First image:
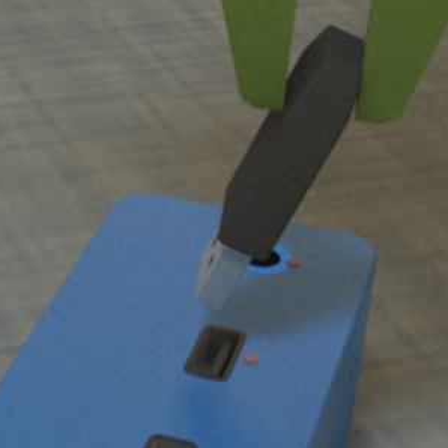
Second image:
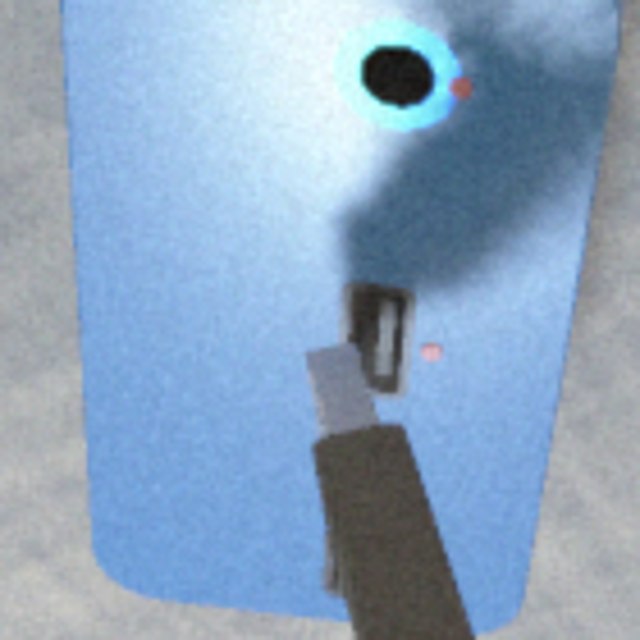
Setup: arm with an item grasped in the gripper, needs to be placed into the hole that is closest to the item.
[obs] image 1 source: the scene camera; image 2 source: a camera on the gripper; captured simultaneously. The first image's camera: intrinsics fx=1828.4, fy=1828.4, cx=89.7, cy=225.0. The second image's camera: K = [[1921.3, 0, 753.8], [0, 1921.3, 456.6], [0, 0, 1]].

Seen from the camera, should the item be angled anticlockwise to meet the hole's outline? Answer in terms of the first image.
No
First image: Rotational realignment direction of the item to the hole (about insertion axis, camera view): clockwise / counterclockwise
clockwise
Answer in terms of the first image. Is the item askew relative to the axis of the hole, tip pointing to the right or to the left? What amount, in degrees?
20 degrees left
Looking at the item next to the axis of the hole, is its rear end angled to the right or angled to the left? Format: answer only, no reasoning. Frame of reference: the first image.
right
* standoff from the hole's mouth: 10.2 mm
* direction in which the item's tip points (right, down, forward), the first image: [-0.38, 0.74, 0.55]
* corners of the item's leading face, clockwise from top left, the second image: x=303, y=349, x=353, y=339, x=367, y=431, x=319, y=441
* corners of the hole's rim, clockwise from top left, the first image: x=209, y=327, x=242, y=335, x=222, y=378, x=188, y=371
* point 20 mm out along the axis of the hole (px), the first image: x=228, y=239
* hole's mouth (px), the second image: x=375, y=342
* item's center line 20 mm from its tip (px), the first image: x=268, y=184
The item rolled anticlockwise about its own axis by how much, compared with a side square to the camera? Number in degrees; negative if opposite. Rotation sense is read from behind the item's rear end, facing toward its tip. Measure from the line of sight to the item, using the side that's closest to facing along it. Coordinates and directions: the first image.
11
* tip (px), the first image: x=210, y=284
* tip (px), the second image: x=336, y=391
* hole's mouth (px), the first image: x=215, y=352
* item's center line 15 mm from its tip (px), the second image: x=372, y=510
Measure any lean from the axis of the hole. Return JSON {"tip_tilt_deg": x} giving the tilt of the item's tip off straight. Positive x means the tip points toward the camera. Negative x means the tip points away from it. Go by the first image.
{"tip_tilt_deg": -4}
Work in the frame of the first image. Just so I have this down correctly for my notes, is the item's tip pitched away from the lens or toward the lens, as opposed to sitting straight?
Away
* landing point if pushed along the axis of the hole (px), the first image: x=204, y=341
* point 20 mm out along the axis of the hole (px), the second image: x=345, y=490
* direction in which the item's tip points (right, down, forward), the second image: [-0.34, -0.70, 0.62]
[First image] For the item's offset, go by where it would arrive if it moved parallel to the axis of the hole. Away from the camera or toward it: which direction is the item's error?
Away from the camera.
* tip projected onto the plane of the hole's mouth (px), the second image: x=352, y=319
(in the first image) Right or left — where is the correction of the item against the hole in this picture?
Right
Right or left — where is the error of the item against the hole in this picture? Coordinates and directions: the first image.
Left
